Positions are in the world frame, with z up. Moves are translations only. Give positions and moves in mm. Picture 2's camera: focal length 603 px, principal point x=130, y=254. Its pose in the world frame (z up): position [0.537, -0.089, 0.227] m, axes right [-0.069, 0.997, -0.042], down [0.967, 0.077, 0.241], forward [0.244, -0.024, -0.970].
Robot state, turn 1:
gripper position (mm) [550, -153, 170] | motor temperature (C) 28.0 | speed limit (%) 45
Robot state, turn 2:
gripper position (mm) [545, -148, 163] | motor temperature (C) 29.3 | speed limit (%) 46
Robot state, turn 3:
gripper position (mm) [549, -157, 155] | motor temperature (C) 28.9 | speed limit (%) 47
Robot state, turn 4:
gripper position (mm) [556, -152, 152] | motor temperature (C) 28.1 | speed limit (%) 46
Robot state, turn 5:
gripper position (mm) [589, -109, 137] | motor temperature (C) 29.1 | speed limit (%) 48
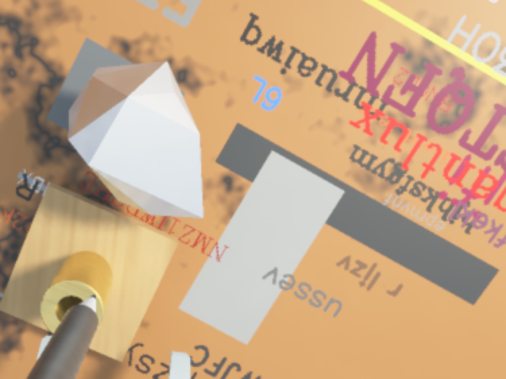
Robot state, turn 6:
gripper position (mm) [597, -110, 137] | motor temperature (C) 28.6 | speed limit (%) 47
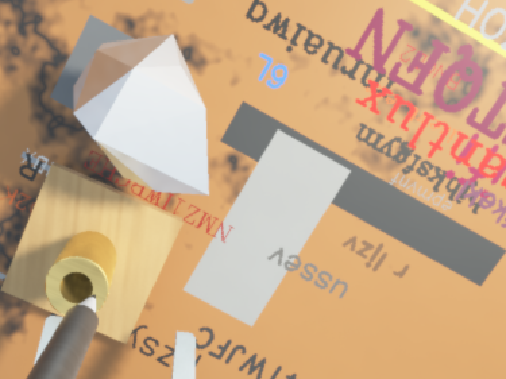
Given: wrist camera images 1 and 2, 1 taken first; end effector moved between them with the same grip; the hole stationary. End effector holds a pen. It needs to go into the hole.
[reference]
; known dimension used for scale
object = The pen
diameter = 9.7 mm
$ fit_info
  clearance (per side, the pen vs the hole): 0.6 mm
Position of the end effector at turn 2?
[545, -148, 163]

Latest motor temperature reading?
28.6 C

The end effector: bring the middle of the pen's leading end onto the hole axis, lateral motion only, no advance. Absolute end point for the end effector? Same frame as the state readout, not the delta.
[598, -117, 137]
